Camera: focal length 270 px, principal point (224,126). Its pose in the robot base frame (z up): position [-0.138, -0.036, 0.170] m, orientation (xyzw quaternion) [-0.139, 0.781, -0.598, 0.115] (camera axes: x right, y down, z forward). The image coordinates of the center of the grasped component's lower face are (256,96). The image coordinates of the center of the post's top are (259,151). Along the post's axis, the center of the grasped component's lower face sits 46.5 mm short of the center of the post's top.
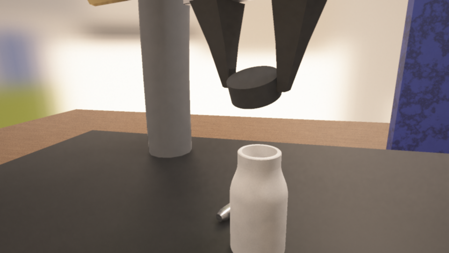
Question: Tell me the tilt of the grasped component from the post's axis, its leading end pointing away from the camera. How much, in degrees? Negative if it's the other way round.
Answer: 19

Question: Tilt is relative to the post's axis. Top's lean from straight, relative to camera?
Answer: 19° toward the camera.

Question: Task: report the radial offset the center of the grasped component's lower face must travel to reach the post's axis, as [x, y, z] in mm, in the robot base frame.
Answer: [-2.5, -4.1, 0.0]

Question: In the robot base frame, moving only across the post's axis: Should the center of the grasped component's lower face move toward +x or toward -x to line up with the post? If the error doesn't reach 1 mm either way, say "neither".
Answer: -x

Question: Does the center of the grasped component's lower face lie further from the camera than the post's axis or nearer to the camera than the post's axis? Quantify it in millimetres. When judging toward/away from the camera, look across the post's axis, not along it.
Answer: Can't tell exactly from this view: probably between 10.0 mm nearer and 1.0 mm further. A closer look or another angle would help.

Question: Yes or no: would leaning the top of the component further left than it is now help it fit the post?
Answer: no

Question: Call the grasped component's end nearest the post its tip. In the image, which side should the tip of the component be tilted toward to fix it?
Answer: Left

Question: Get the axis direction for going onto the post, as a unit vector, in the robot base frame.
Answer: [0.00, 0.00, -1.00]
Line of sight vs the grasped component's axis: 63°
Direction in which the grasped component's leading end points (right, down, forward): [0.24, 0.82, 0.52]
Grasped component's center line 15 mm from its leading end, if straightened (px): (256,76)
